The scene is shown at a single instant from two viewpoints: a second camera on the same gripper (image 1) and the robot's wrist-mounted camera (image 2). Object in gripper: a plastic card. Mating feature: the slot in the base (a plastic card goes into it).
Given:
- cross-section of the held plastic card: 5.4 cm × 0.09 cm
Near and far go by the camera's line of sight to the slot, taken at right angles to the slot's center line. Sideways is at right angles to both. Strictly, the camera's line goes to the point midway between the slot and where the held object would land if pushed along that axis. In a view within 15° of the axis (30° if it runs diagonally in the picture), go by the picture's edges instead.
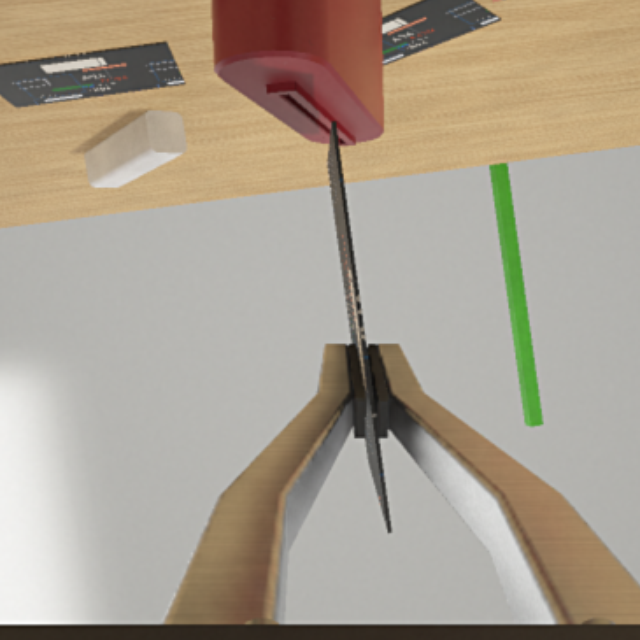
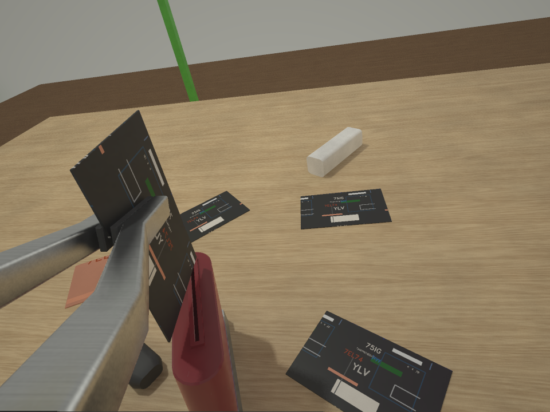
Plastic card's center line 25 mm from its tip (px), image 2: (167, 258)
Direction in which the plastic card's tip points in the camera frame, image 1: [-0.14, -0.99, -0.10]
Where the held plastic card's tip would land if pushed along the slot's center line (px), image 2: (186, 302)
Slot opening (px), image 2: (194, 295)
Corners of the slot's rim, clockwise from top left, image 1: (280, 96), (288, 95), (346, 144), (340, 144)
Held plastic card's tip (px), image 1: (330, 145)

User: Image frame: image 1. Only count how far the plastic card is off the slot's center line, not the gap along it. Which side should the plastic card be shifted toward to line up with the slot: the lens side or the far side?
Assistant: the far side
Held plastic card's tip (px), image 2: (184, 294)
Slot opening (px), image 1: (318, 123)
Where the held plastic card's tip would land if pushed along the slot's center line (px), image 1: (329, 119)
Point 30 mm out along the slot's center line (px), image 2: (182, 253)
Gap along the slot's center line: 6 mm
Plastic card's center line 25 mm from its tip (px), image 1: (344, 249)
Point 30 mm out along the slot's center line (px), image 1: (321, 247)
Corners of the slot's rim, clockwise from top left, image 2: (190, 260), (193, 260), (198, 338), (195, 339)

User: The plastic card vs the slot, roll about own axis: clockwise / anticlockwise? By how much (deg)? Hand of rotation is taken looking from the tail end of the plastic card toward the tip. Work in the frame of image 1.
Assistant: Clockwise, 15°

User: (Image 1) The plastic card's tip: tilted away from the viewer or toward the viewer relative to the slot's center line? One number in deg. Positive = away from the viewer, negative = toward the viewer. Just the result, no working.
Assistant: -1
